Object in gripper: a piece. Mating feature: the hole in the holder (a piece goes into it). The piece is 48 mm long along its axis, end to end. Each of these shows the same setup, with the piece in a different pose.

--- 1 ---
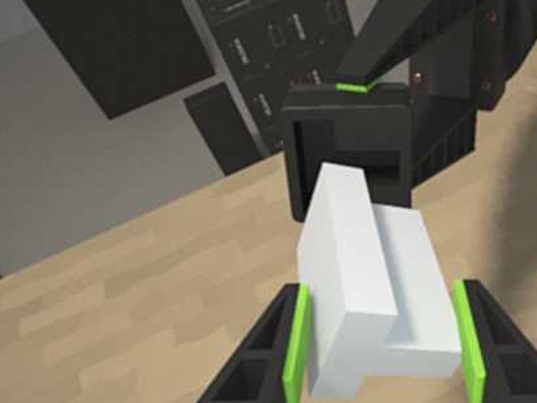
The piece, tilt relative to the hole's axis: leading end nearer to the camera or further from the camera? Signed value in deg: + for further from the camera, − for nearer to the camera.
-9

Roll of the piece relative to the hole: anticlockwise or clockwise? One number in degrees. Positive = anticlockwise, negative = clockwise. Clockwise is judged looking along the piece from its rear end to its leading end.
-19

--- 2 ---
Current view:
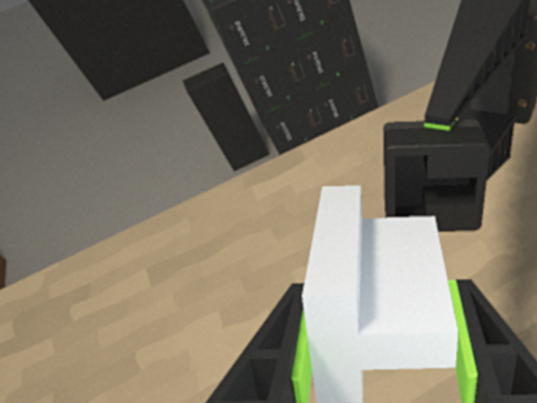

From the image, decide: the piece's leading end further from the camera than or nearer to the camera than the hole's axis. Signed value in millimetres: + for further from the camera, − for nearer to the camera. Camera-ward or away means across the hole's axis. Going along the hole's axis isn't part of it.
-27.1

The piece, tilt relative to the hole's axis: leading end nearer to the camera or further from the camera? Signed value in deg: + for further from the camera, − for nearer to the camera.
4

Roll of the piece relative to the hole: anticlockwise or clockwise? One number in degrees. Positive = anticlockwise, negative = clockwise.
0

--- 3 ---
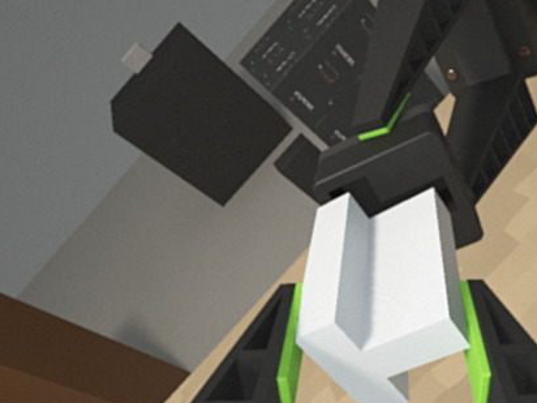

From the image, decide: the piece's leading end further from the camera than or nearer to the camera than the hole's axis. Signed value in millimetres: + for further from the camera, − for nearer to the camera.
-4.8

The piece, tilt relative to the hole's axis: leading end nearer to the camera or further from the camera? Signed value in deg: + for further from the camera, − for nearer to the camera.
-4

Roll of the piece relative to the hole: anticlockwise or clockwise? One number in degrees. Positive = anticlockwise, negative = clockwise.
5

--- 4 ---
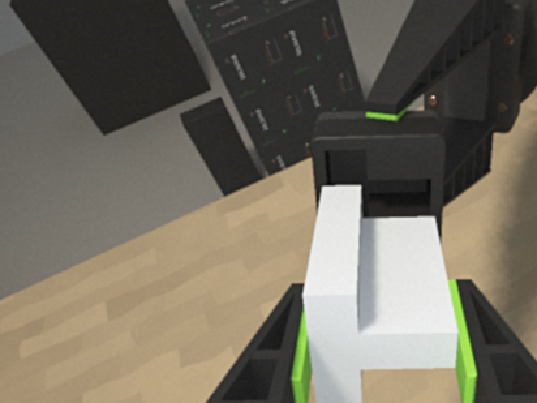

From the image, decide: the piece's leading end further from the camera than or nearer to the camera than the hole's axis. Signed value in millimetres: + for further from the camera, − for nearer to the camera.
0.0

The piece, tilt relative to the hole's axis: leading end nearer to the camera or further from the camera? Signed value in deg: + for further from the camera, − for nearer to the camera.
0

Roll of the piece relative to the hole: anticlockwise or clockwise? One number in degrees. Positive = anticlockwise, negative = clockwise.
0
